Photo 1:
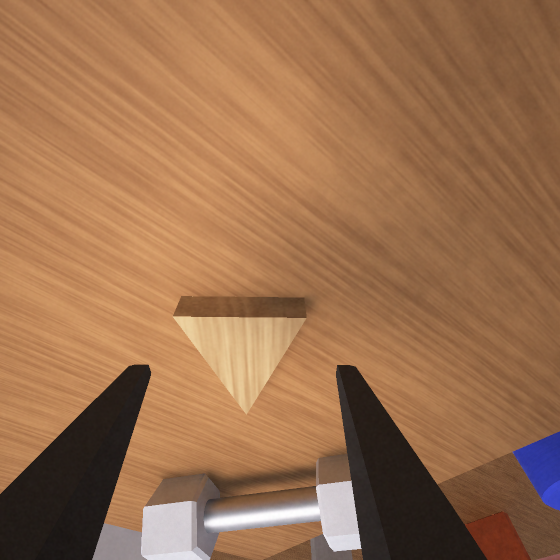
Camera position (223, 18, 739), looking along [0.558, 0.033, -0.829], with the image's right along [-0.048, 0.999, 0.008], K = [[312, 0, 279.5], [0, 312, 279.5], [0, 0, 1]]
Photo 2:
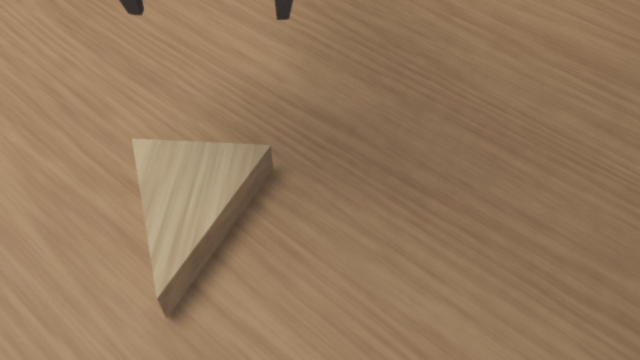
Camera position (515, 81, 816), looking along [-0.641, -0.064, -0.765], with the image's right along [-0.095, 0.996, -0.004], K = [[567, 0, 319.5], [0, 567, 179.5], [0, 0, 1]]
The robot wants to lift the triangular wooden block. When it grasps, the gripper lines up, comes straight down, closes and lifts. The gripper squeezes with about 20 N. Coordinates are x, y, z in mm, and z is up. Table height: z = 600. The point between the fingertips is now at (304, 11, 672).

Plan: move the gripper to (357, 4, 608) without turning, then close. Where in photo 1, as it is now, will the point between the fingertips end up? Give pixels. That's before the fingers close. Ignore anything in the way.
(243, 342)

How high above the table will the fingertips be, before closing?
8 mm

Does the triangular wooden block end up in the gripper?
Yes

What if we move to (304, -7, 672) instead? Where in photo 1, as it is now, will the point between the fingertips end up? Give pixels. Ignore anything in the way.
(185, 367)

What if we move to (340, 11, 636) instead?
(251, 359)
